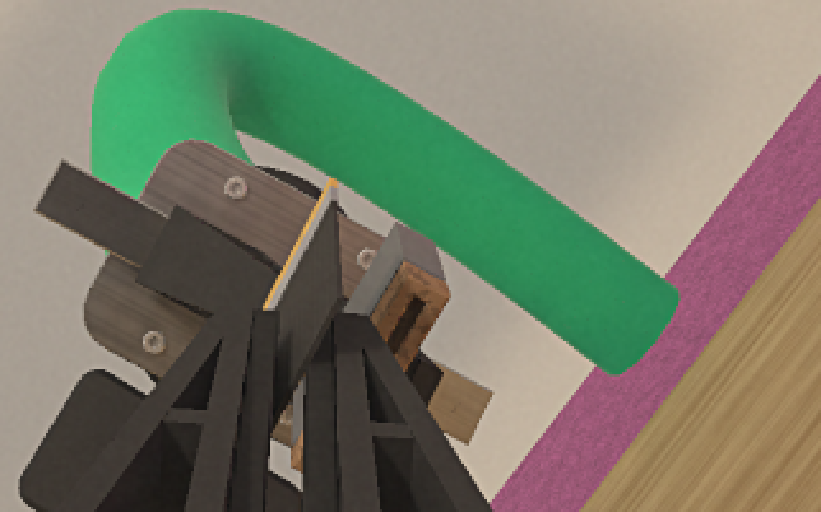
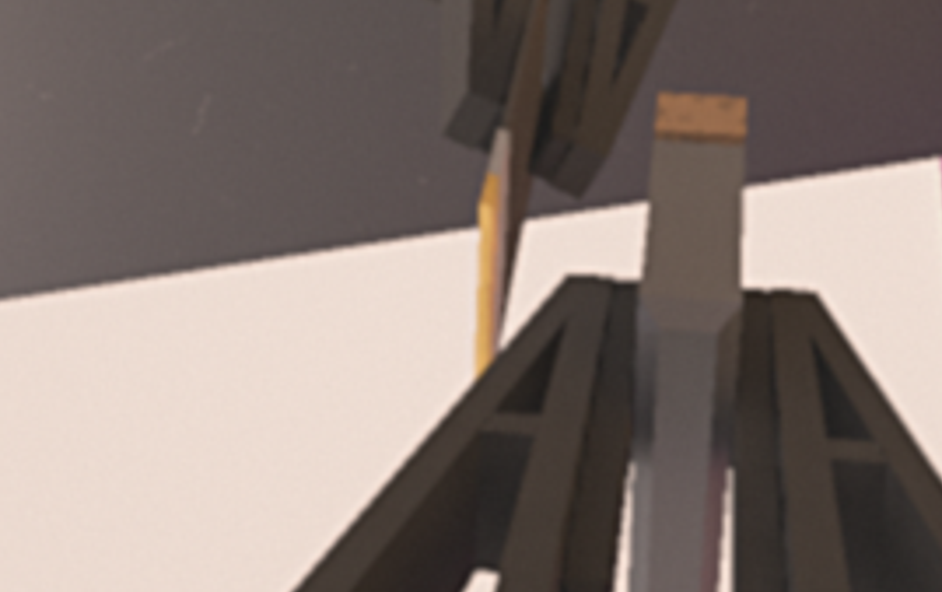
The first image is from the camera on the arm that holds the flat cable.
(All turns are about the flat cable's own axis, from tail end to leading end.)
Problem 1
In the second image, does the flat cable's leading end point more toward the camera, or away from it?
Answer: toward
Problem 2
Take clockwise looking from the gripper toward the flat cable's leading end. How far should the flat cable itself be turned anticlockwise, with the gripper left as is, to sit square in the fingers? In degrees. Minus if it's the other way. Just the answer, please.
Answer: 24
